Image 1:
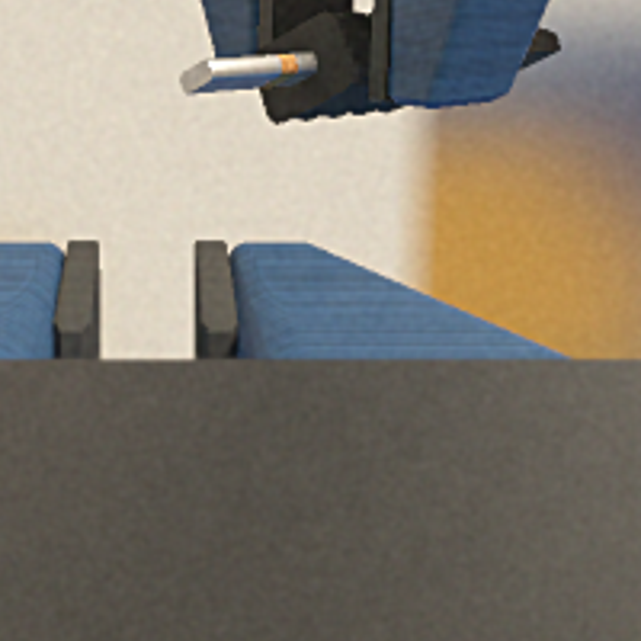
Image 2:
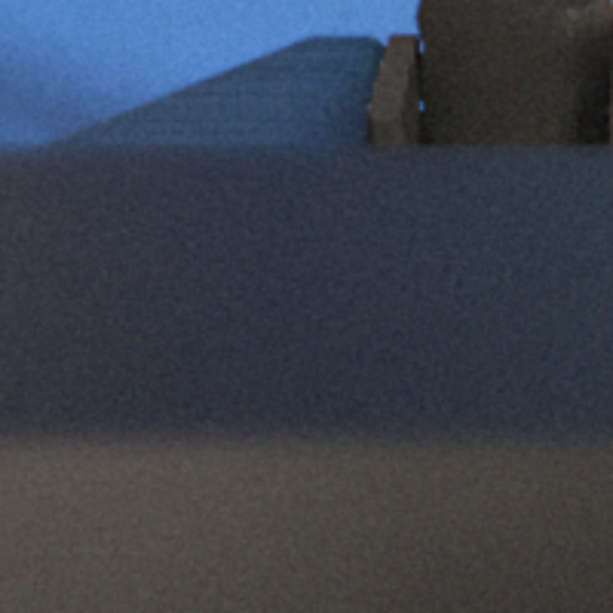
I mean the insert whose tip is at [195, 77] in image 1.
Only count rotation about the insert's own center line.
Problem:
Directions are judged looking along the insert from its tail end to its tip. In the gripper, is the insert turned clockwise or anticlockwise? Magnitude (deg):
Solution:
clockwise, 27°

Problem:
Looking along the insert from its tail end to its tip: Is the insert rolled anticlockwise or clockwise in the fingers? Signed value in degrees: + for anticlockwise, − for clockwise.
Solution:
-27
